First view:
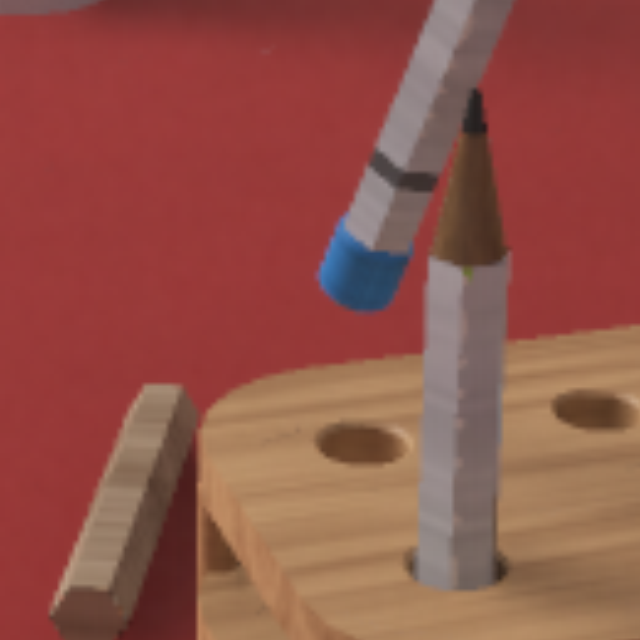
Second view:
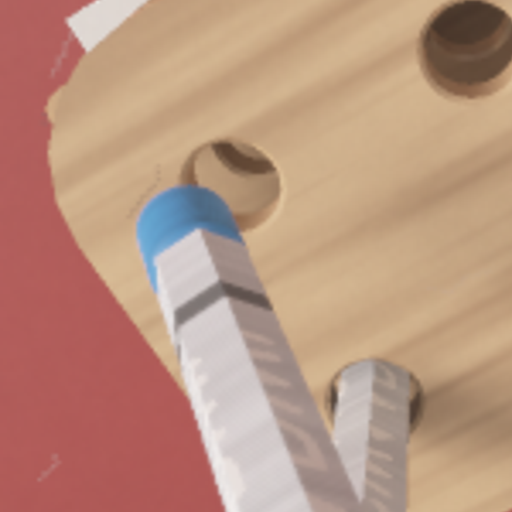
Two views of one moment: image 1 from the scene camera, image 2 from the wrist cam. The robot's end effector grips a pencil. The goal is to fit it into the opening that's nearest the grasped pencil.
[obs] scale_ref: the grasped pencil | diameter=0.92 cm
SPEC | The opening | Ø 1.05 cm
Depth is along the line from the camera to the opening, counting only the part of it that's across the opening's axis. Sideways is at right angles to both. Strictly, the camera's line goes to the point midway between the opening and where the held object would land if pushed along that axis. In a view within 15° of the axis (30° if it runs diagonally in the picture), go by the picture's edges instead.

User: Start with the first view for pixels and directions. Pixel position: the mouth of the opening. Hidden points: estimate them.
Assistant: [363, 442]

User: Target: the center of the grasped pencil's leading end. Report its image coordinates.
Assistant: [353, 291]

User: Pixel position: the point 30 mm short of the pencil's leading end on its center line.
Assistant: [437, 88]

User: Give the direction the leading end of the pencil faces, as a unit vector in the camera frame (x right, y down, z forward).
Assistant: [-0.33, 0.82, 0.48]

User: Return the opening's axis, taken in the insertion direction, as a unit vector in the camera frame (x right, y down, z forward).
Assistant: [-0.03, 0.96, 0.28]

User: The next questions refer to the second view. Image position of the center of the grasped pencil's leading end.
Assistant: [183, 223]

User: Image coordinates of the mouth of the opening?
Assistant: [232, 188]

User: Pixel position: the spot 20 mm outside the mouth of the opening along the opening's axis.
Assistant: [203, 253]

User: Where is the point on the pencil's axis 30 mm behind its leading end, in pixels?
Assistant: [252, 404]

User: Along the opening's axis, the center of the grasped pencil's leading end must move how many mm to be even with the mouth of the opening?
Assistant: 18.0 mm

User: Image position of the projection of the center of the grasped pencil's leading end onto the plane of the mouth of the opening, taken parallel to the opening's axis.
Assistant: [211, 168]

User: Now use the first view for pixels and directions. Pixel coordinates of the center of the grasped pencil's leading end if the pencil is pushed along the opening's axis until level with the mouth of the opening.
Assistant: [349, 431]

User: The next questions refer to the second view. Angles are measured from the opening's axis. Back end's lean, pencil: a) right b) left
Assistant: a

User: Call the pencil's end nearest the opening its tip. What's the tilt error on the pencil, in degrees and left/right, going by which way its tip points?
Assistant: 22° left

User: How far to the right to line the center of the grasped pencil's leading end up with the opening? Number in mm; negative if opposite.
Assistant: 2.9

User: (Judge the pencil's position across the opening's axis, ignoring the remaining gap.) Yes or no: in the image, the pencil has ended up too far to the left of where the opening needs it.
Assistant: Yes

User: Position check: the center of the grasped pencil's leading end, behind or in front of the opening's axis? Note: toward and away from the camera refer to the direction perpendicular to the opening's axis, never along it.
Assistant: In front

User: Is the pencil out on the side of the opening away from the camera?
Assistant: No
